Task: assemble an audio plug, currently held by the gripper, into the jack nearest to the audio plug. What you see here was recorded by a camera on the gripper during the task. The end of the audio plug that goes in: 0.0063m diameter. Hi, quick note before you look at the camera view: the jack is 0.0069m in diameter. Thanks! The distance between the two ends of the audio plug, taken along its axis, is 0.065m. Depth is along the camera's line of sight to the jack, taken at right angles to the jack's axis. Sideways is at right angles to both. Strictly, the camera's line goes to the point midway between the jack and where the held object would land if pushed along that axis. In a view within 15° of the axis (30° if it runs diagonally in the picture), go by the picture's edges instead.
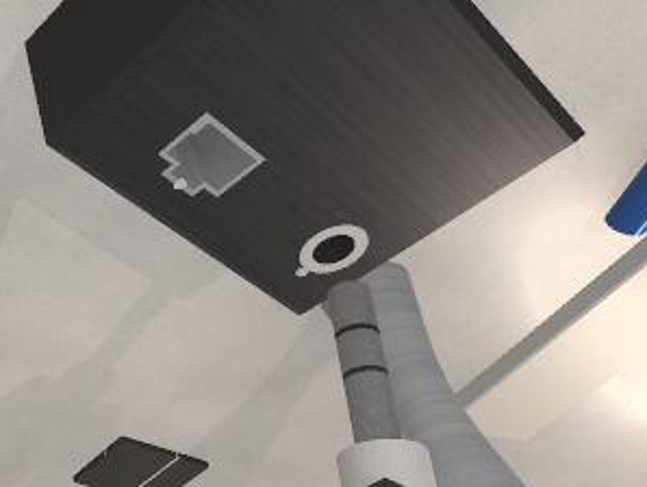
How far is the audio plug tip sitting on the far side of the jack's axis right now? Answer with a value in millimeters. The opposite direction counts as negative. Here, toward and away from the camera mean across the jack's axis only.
+0.3

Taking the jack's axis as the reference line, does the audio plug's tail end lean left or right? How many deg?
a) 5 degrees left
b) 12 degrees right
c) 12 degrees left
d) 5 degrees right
c

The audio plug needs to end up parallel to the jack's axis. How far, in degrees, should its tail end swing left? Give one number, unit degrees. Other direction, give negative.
-12

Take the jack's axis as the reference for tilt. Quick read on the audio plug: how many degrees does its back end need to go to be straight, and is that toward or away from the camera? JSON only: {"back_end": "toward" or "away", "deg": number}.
{"back_end": "toward", "deg": 4}

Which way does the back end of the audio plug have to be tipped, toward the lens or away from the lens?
Toward the lens

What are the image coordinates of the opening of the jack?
(333, 249)

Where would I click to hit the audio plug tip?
(347, 287)

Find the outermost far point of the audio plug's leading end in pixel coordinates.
(351, 294)

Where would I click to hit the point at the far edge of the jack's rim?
(339, 261)

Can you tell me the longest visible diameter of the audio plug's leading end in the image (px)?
30

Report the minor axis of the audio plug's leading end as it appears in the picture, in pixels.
15

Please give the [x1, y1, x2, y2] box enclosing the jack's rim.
[312, 234, 355, 264]

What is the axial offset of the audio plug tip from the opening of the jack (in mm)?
8.4

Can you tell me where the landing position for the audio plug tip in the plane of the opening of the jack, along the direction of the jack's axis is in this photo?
(329, 252)
